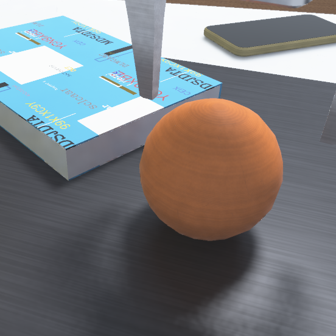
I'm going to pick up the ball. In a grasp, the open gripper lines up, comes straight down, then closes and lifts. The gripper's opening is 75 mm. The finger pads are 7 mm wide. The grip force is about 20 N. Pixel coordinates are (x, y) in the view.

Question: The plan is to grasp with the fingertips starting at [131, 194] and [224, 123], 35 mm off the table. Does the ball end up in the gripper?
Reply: Yes.
